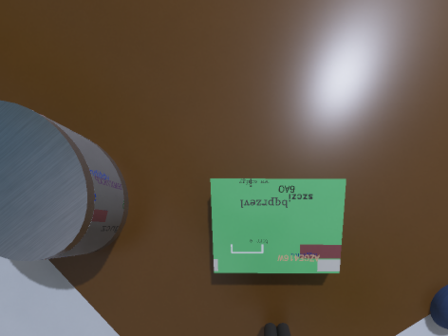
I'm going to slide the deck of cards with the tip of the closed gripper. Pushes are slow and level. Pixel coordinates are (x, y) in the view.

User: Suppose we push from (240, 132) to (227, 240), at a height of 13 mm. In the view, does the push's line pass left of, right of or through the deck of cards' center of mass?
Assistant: Left of it

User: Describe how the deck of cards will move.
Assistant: It slides, and turns counterclockwise by about 45° (seen from above).
